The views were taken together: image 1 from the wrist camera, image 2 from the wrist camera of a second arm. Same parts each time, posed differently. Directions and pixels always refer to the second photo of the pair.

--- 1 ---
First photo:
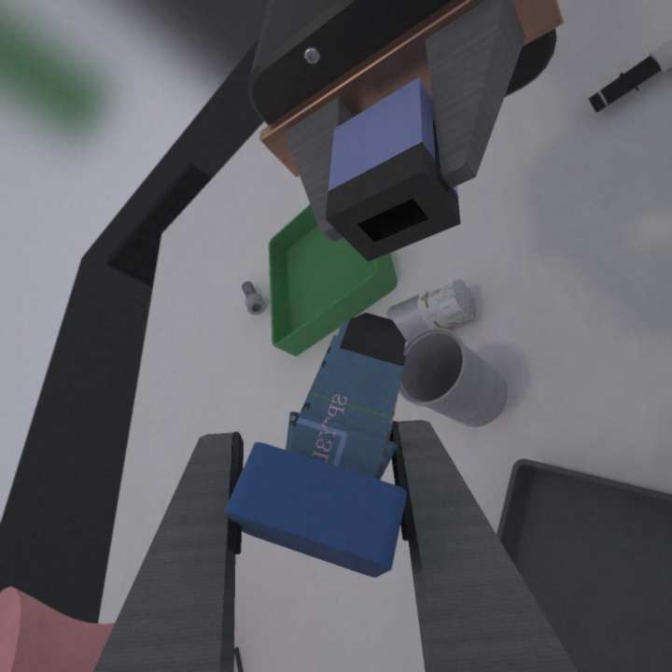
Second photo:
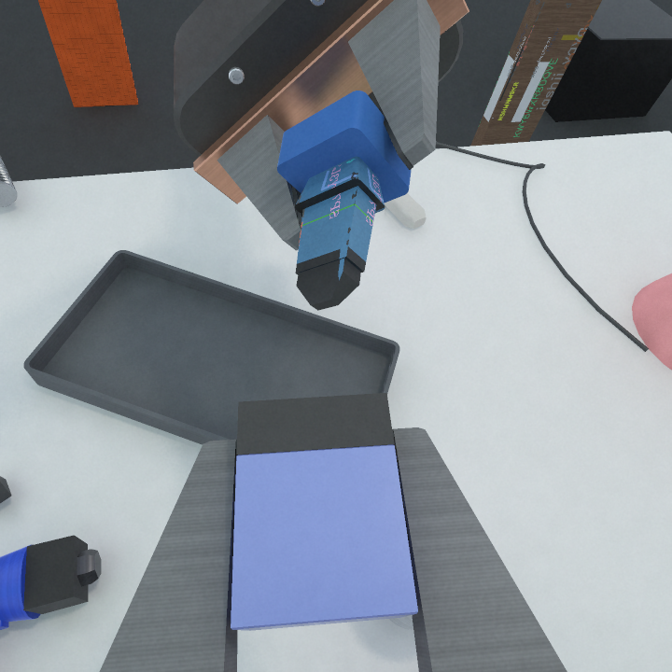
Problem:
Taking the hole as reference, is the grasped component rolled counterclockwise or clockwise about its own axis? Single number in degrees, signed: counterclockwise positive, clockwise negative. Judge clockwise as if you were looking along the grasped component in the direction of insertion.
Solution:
-39
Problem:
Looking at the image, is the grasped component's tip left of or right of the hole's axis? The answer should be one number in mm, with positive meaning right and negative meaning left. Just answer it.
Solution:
4.0
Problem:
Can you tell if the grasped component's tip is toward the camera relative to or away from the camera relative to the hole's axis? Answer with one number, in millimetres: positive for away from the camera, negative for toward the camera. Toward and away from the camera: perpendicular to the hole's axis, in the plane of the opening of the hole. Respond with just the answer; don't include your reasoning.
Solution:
0.3
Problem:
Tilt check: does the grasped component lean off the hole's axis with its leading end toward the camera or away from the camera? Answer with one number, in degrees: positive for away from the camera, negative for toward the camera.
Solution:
8
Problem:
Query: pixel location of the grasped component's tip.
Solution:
[324, 305]

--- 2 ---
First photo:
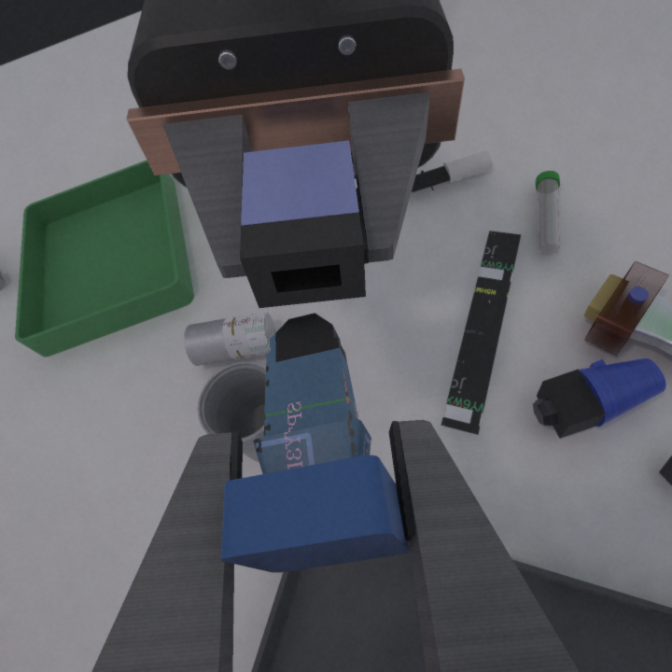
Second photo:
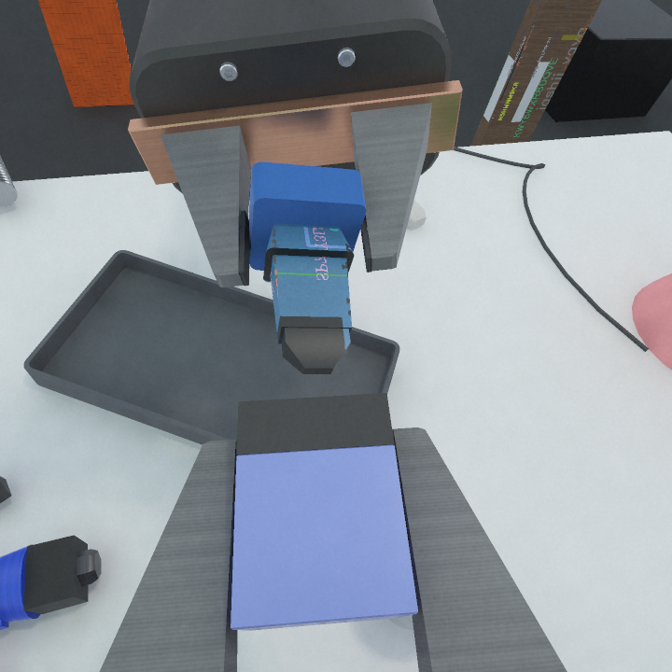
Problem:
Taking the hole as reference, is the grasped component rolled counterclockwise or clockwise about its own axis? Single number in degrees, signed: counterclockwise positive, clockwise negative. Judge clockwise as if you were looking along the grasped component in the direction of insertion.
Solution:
10
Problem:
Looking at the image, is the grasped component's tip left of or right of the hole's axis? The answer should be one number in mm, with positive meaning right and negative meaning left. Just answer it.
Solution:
1.5
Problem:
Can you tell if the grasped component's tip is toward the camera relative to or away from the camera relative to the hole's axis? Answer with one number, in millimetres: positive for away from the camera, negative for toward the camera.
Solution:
0.7
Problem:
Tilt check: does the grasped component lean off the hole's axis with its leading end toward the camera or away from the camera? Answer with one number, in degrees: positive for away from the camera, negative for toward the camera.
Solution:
1
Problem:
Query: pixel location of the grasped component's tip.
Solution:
[318, 371]

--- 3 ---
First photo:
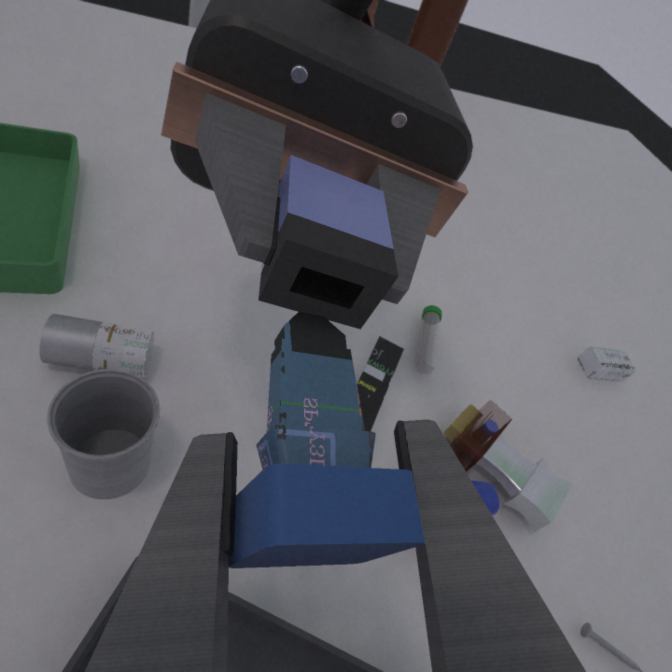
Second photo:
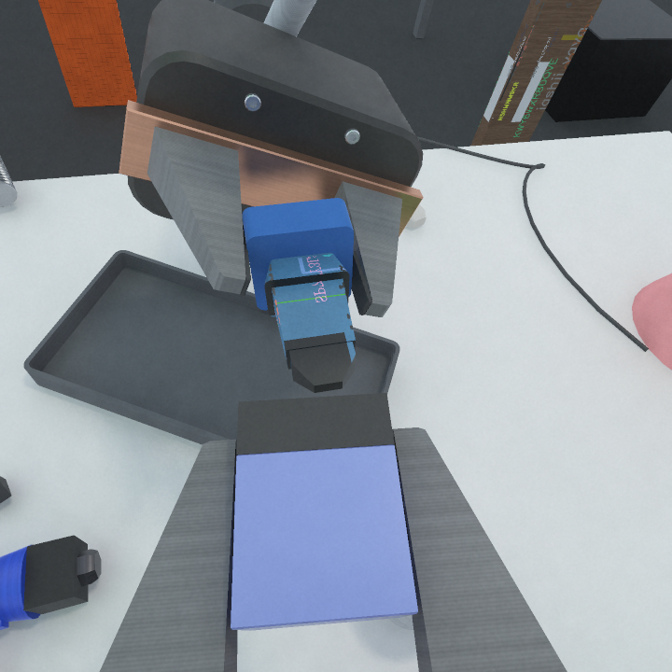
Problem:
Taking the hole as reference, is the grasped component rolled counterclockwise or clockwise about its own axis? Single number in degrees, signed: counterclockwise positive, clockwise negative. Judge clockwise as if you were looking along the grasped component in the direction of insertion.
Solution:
0
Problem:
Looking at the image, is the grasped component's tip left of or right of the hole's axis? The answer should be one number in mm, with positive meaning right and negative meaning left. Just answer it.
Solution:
3.5
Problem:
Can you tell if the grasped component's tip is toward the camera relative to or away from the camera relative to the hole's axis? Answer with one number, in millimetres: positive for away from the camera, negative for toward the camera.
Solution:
3.1
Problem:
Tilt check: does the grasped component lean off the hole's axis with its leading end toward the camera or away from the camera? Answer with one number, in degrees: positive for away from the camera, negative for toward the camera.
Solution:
-8
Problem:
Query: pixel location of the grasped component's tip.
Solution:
[328, 387]
